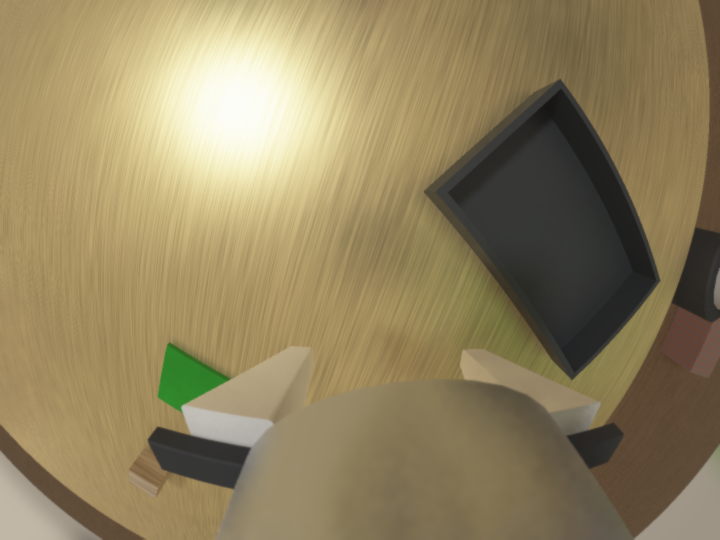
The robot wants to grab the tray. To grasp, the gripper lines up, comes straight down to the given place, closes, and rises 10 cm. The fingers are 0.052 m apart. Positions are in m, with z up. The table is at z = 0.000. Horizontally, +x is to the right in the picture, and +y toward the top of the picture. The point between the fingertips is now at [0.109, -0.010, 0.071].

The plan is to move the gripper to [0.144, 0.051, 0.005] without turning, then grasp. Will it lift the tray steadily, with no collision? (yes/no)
yes

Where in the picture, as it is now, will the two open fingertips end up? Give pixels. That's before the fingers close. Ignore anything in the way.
[398, 178] and [493, 186]
